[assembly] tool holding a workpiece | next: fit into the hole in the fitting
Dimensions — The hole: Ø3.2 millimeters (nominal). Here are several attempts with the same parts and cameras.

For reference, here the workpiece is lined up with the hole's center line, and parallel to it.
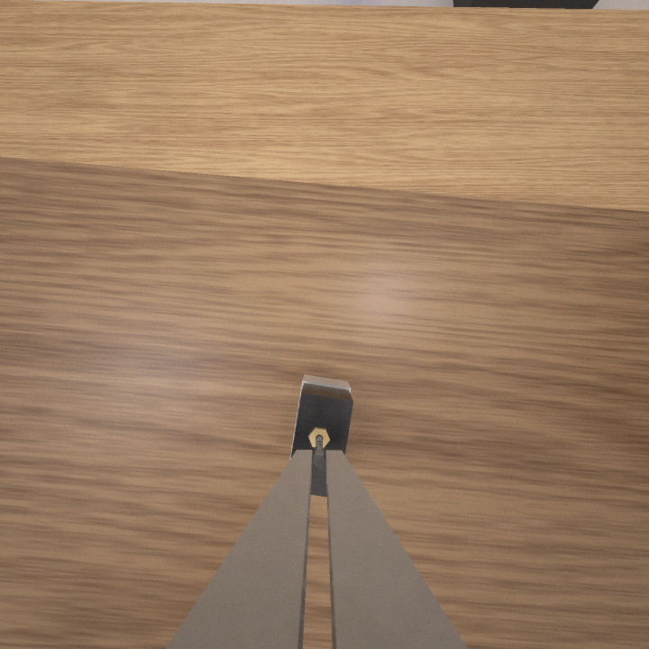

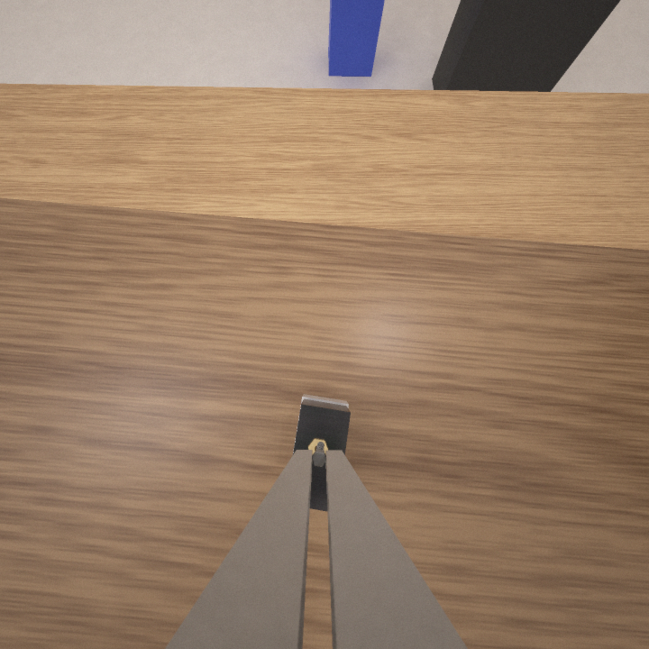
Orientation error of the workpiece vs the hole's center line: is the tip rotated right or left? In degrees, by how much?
right, 2 deg
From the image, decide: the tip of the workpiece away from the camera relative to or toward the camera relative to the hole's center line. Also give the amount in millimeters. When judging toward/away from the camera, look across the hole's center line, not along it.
toward, 3 mm

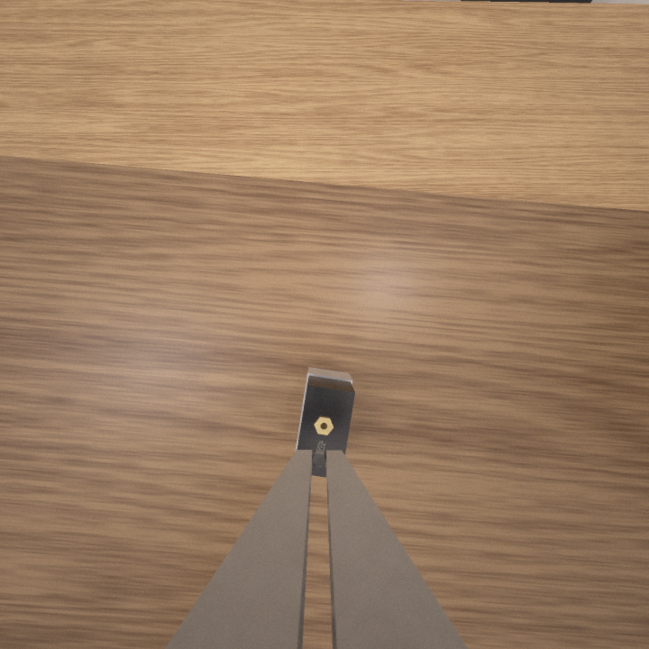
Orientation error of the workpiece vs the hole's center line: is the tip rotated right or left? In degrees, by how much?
right, 3 deg
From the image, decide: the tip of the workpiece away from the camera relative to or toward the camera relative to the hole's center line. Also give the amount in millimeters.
away, 2 mm

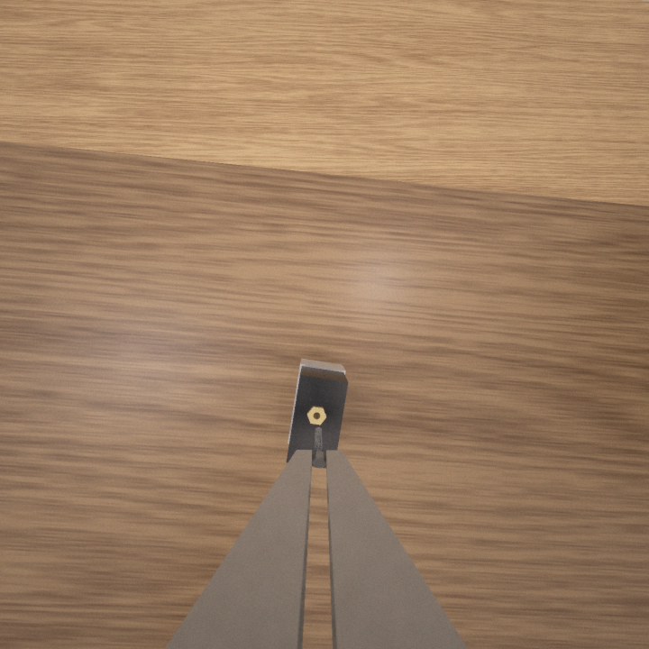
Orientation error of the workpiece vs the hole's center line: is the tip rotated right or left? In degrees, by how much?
right, 1 deg
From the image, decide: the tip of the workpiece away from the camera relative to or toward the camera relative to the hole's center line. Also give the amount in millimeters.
away, 1 mm

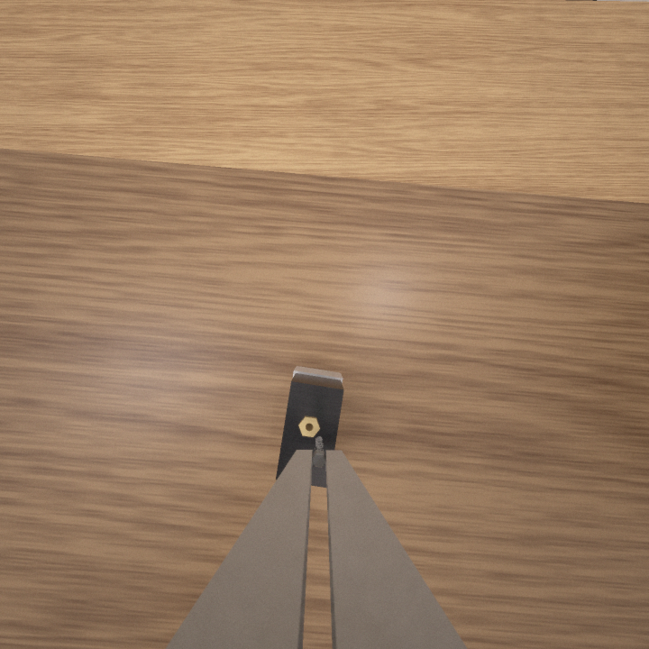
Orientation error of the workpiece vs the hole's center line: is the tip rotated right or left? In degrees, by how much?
0 deg
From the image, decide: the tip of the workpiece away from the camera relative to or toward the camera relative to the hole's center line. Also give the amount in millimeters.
away, 5 mm

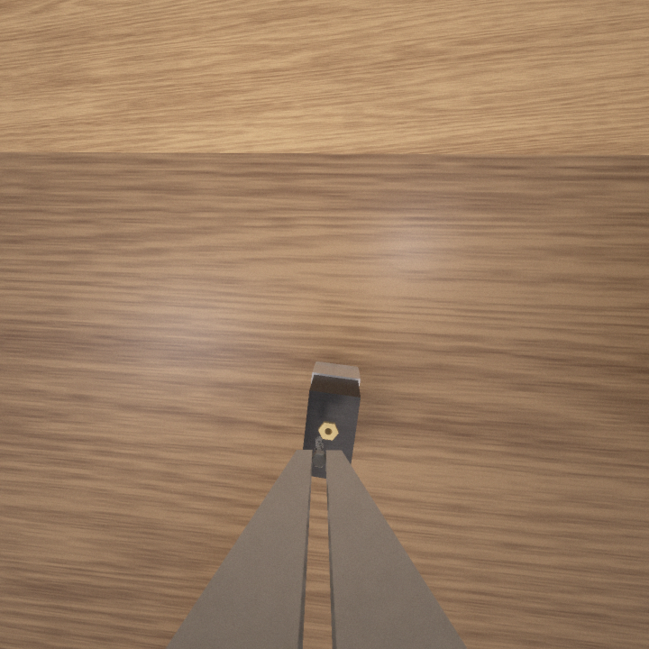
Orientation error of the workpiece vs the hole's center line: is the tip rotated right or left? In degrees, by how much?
left, 4 deg
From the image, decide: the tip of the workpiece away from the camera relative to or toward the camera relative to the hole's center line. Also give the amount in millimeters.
0 mm

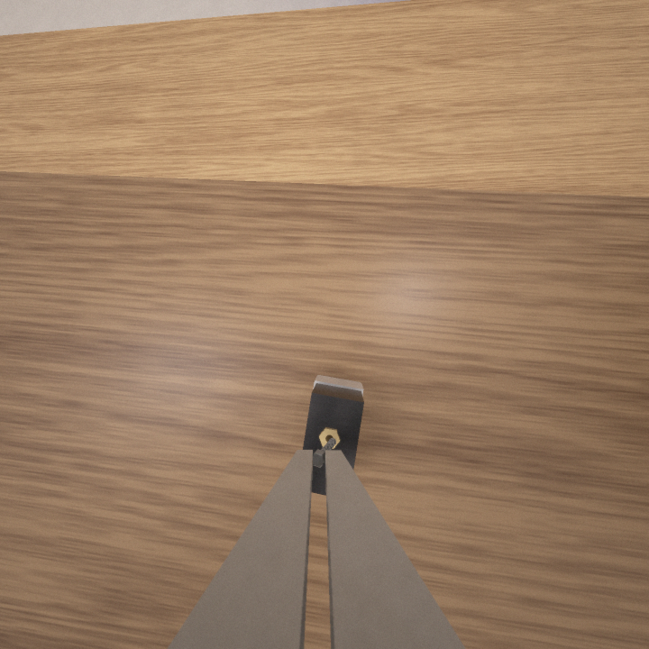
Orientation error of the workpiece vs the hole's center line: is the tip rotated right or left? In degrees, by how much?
right, 16 deg

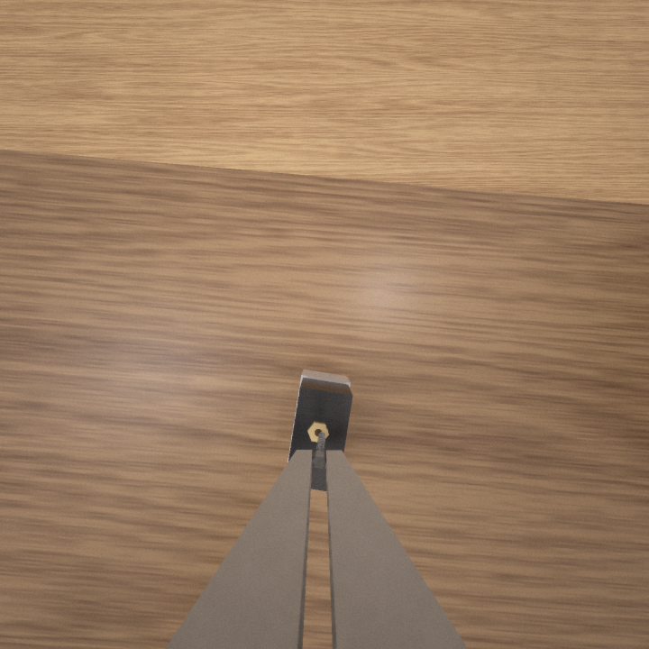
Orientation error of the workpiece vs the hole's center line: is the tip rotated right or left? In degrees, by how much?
right, 4 deg
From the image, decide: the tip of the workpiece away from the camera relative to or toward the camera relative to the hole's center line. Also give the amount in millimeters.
away, 1 mm
